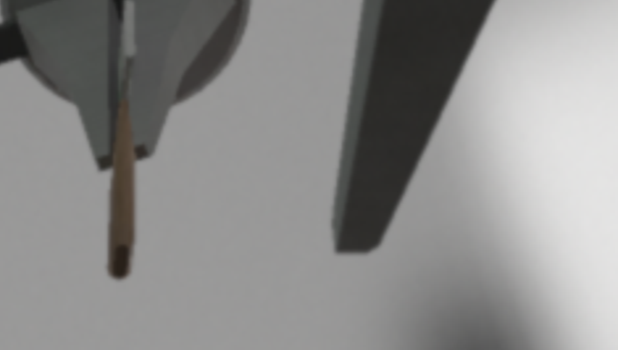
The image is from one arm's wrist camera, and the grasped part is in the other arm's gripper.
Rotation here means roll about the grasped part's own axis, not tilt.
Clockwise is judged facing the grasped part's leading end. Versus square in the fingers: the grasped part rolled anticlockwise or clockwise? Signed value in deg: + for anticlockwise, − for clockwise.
-24
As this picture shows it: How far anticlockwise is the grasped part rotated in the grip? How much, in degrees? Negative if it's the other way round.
-24
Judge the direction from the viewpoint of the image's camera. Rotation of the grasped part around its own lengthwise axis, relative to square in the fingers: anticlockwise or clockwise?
clockwise
